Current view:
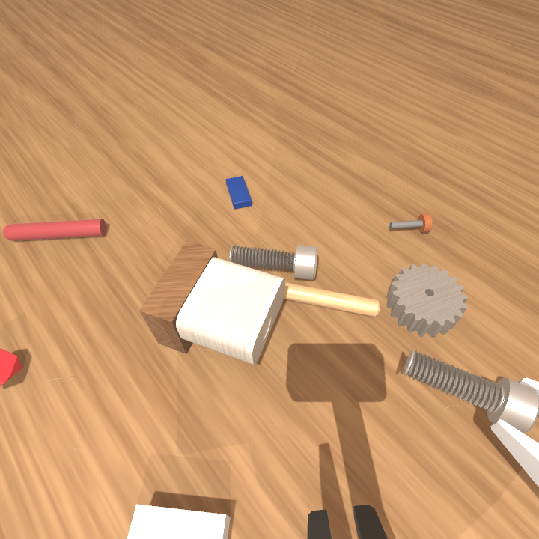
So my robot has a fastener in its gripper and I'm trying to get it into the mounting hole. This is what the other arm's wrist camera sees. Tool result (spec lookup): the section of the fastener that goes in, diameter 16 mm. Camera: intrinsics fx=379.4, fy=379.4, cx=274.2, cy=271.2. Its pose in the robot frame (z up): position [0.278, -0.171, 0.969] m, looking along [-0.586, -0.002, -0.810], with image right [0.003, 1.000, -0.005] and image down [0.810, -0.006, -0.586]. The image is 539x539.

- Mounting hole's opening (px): (266, 328)
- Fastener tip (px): (407, 361)
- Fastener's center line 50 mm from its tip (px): (500, 400)
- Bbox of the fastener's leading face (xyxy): [403, 350, 412, 374]
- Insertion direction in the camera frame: [-0.93, -0.28, 0.21]
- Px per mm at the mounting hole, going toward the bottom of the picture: 1.7
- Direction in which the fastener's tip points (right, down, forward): [-0.90, -0.35, 0.26]
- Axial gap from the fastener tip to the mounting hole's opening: 83.2 mm
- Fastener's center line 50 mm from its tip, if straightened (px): (501, 393)
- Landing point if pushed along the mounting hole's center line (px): (270, 316)
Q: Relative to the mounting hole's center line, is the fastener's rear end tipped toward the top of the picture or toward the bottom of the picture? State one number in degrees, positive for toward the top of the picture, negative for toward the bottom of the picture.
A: -4.5
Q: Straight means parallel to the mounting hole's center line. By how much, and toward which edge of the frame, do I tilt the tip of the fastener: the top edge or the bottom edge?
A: 4.5° toward the bottom edge
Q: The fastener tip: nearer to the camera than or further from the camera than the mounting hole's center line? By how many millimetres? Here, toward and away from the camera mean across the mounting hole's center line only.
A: Unclear from this view: somewhere between 4.0 mm nearer and 10.0 mm further. A closer look or another angle would help.
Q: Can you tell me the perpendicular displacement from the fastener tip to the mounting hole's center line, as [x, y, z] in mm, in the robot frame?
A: [7.1, -2.7, -2.1]
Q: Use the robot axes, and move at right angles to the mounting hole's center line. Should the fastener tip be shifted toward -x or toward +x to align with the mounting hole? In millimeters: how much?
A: +x, 7.1 mm
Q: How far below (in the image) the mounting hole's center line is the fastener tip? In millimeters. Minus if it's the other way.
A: -7.8
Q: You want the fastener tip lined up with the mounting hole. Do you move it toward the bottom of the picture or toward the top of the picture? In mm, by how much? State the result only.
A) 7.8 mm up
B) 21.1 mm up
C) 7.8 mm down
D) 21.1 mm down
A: C
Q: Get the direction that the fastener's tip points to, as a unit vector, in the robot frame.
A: [-0.44, -0.90, 0.00]
